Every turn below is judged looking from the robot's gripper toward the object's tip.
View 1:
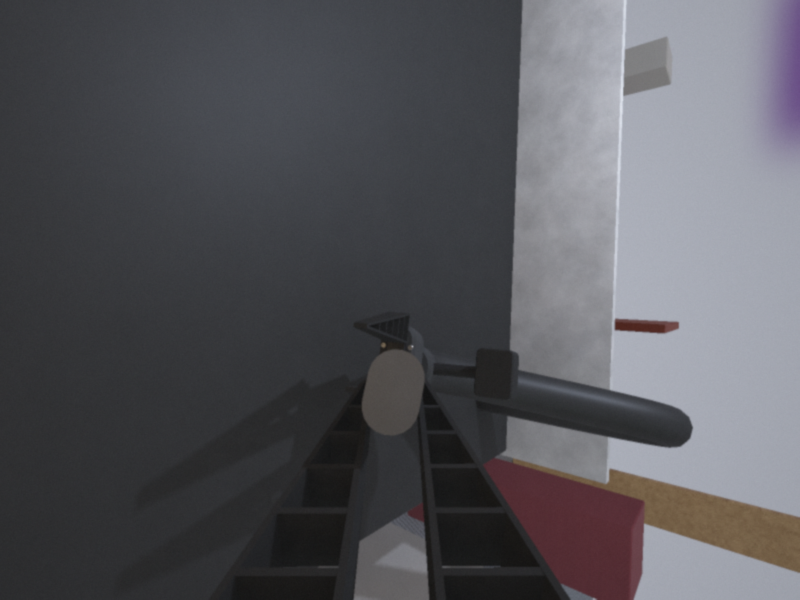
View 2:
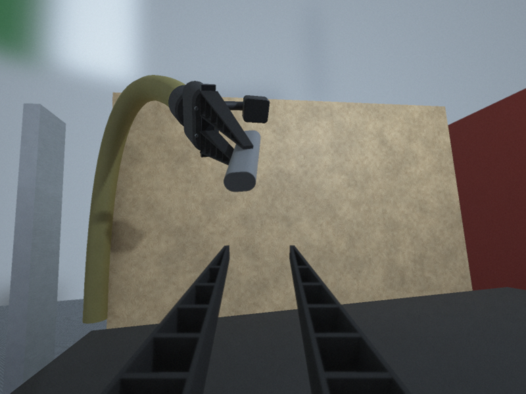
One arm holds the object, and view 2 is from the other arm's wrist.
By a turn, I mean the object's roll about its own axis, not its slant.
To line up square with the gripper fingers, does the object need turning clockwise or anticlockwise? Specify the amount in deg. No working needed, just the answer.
anticlockwise, 12°
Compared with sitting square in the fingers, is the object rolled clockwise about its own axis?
yes
